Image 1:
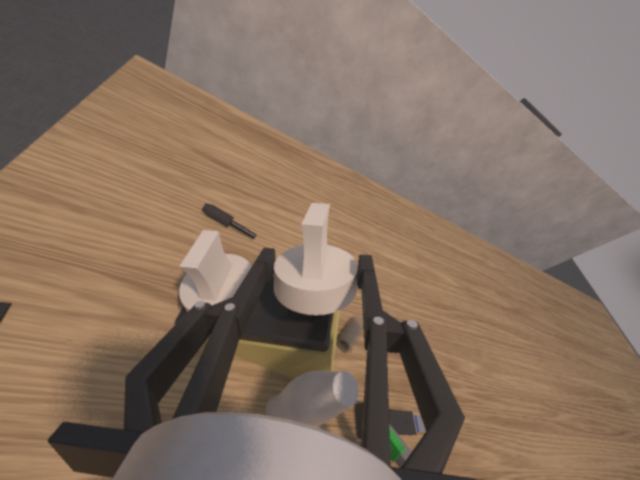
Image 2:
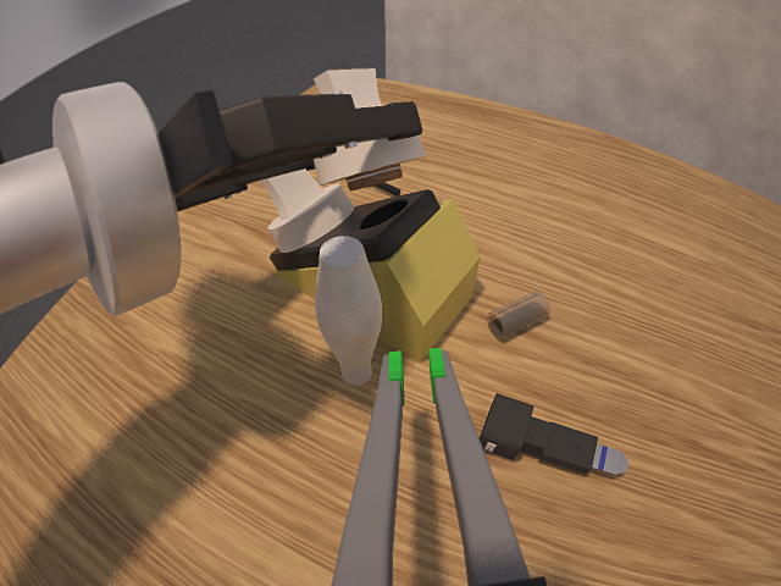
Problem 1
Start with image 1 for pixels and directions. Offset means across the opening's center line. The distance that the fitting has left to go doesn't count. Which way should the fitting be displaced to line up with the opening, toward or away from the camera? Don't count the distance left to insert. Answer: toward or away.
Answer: away

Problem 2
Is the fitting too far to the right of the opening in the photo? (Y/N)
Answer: Y

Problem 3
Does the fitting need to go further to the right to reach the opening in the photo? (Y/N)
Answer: N

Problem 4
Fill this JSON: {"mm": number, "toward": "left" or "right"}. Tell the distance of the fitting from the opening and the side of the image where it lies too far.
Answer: {"mm": 8, "toward": "right"}

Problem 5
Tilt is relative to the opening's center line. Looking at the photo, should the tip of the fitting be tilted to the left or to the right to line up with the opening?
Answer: To the right.

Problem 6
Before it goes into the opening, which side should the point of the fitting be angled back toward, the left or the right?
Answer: It should be angled back toward the right.

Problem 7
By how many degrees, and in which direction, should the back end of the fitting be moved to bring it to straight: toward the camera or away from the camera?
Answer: 16°, toward the camera

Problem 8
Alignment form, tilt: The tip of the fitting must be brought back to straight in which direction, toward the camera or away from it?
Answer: The tip must be brought back 16° away from the camera.

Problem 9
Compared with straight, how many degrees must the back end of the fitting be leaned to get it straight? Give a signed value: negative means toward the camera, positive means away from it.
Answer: -16°
